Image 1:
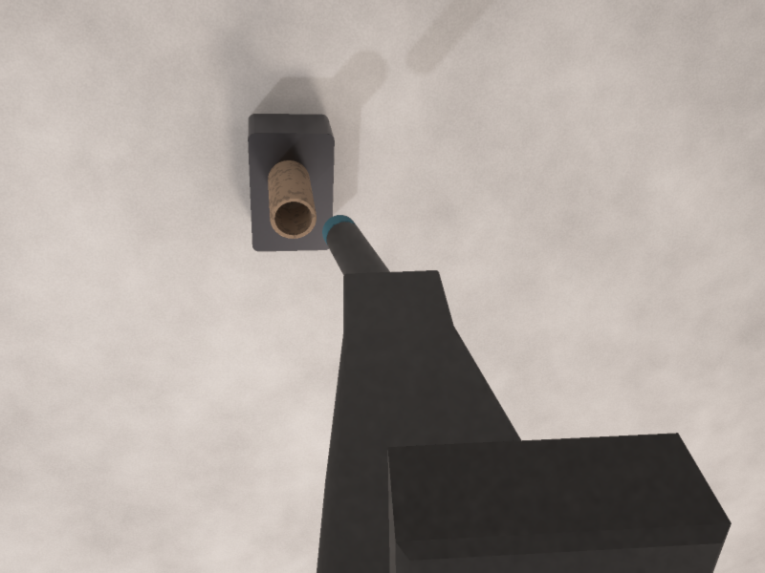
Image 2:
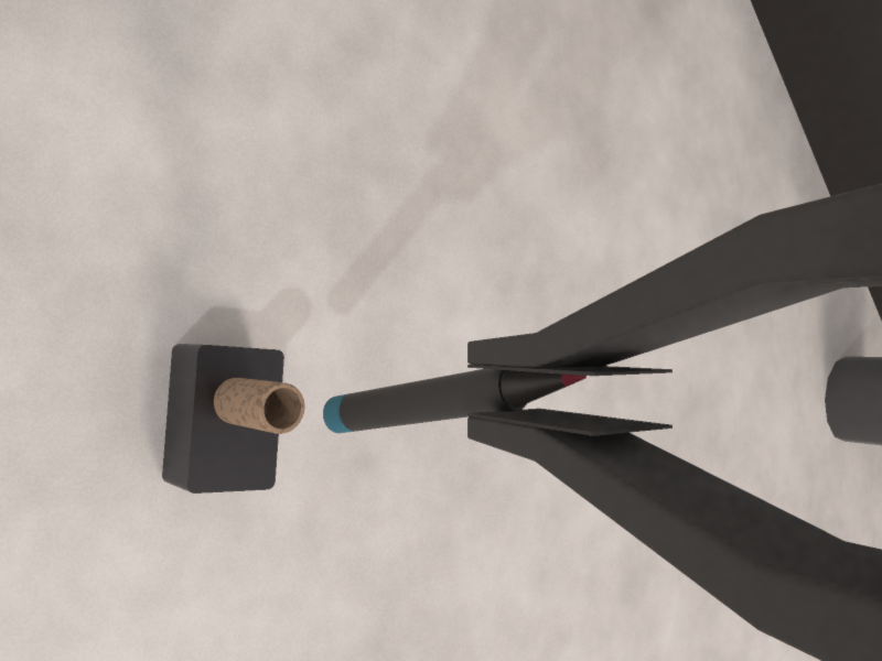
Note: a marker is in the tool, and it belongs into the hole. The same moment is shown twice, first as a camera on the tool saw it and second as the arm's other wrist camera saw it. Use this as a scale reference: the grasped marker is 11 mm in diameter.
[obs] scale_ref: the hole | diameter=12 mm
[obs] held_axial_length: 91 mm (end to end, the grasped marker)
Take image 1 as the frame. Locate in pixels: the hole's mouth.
(293, 218)

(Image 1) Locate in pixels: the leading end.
(339, 230)

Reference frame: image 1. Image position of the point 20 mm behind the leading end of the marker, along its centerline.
(351, 250)

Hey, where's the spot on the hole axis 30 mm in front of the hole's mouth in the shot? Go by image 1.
(298, 264)

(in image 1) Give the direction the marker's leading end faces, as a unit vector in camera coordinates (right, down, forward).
[-0.24, -0.36, 0.90]

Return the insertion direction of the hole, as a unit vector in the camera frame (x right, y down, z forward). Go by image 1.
[-0.16, -0.52, 0.84]

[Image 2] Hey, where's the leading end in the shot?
(336, 414)

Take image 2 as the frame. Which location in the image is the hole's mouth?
(282, 408)

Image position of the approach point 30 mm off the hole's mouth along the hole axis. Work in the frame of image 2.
(337, 417)

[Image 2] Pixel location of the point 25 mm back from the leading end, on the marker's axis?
(390, 406)

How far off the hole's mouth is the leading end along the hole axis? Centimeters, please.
0.7 cm

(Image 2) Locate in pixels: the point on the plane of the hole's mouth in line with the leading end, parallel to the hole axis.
(324, 413)

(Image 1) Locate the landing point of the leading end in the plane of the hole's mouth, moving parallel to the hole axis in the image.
(336, 221)

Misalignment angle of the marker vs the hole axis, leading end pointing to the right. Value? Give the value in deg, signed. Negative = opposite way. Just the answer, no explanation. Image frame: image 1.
-6

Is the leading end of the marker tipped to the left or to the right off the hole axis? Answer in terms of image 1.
left

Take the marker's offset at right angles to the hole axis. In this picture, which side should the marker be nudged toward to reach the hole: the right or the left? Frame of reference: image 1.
It should be nudged toward the left.

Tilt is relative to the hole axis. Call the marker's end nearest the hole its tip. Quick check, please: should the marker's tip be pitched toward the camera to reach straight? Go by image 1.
Yes

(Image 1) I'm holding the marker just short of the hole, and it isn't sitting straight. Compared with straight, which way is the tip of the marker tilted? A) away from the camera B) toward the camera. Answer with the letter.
A

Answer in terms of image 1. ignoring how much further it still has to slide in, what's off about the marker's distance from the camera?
it's too far

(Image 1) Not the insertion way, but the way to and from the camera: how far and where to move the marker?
3 mm closer to the camera

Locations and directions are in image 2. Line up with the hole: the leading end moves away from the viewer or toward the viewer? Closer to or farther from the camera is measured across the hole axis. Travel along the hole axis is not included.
toward

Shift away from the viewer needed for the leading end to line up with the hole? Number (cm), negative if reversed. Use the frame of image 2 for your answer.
-1.4
